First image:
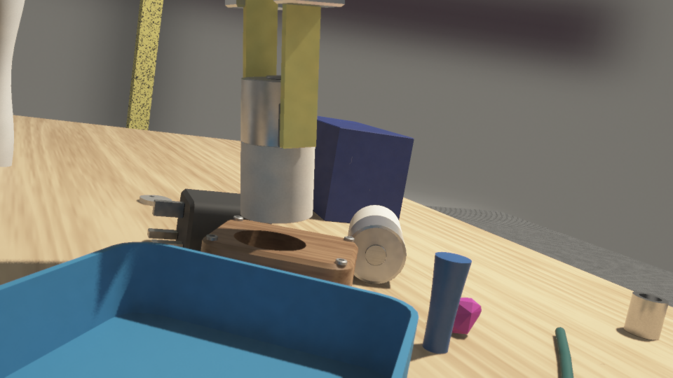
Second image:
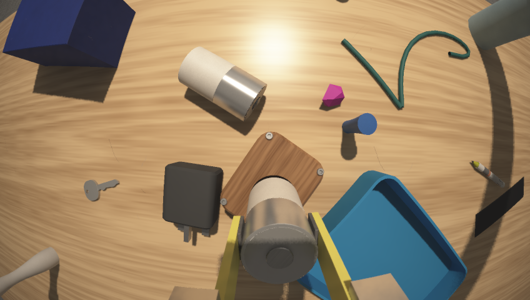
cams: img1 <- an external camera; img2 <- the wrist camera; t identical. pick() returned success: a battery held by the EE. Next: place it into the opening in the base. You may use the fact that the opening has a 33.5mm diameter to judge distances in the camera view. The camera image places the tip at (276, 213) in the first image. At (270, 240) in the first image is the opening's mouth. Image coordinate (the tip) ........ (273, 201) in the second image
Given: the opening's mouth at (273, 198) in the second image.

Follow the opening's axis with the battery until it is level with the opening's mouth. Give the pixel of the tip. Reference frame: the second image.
(273, 196)

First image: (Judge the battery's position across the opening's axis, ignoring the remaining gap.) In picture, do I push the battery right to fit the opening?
No

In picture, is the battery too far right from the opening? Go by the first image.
Yes

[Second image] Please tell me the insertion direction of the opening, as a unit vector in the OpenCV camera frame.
[0.00, -0.04, 1.00]

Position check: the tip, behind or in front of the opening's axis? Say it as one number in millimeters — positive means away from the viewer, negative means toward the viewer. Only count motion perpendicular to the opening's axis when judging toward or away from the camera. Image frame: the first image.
+0.7

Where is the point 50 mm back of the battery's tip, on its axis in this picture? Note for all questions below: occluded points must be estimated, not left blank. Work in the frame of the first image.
(278, 104)

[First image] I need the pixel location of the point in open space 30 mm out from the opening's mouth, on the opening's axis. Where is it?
(280, 176)

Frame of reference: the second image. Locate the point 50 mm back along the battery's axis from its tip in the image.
(278, 243)

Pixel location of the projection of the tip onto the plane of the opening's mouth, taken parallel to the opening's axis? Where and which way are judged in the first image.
(272, 240)

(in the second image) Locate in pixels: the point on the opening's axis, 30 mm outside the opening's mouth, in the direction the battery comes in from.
(275, 210)

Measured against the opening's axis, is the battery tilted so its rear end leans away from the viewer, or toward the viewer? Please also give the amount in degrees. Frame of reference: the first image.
toward, 4.0°

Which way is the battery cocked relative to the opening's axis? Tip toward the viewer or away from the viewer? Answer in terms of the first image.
away

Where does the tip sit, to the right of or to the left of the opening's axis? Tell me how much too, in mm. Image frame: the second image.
left, 0.2 mm
